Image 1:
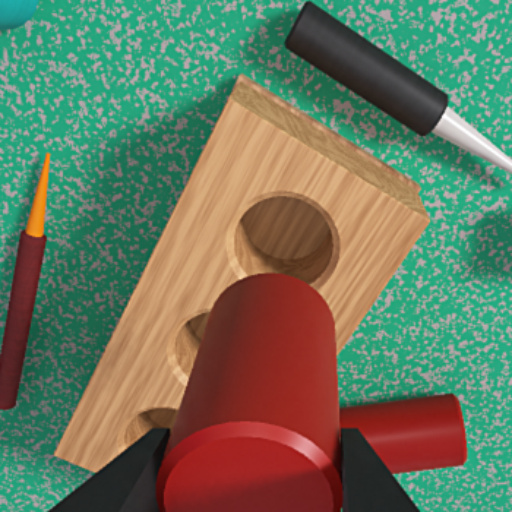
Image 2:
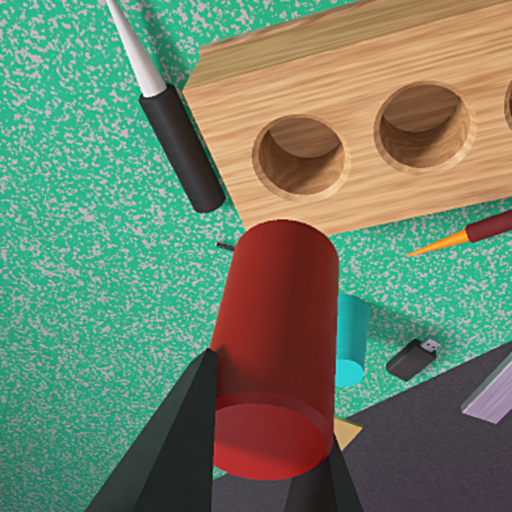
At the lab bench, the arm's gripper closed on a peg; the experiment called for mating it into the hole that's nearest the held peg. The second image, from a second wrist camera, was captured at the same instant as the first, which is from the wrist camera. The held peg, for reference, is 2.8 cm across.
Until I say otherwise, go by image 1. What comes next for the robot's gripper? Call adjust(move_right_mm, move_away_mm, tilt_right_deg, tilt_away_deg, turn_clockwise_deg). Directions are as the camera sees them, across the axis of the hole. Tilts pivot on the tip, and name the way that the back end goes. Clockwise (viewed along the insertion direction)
adjust(0.0, 0.3, 0, 0, 0)

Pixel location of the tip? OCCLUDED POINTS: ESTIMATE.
x=272, y=329

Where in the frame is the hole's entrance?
x=283, y=247

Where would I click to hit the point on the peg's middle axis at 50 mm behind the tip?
x=253, y=473

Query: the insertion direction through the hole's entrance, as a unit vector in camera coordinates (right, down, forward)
[-0.01, -0.51, 0.86]

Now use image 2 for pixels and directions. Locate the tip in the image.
x=286, y=259

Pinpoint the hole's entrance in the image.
x=301, y=160

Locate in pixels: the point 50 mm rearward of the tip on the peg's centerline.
x=265, y=413

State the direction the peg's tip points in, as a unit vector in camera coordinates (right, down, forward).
[0.02, -0.65, 0.76]

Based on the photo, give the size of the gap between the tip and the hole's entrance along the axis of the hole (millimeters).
53 mm

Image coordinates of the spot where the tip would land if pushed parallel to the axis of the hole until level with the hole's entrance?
x=300, y=161

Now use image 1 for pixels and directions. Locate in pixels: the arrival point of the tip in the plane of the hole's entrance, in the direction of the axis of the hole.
x=283, y=246

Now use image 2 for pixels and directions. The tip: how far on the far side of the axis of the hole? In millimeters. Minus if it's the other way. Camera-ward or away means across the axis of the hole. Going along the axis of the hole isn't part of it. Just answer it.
0
